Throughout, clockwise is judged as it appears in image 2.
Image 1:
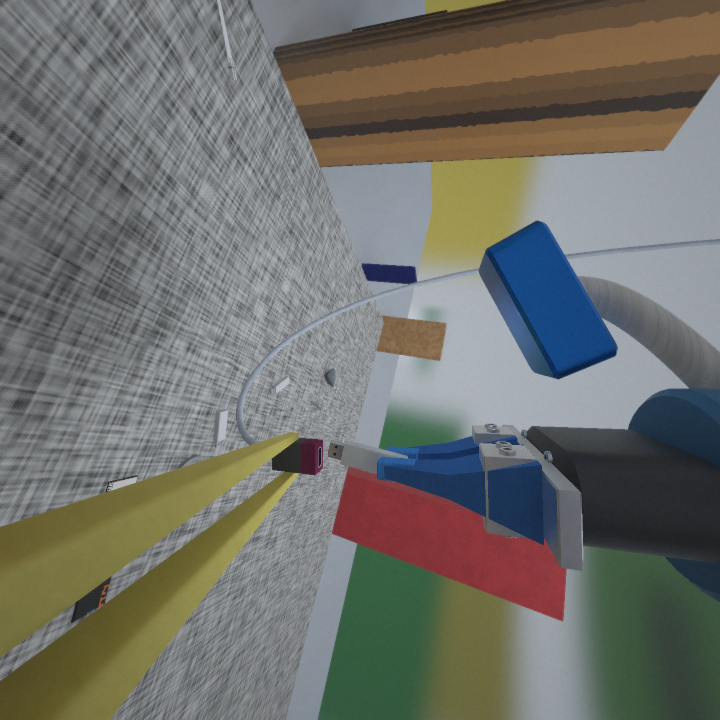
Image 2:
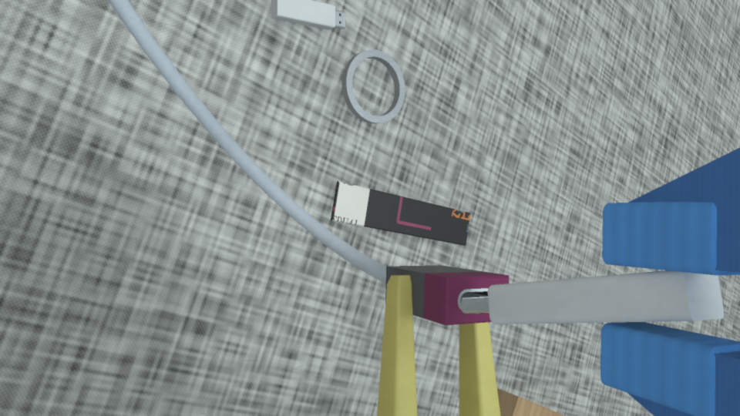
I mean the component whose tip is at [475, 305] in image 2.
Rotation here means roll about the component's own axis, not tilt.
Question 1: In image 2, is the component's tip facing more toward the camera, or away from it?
away
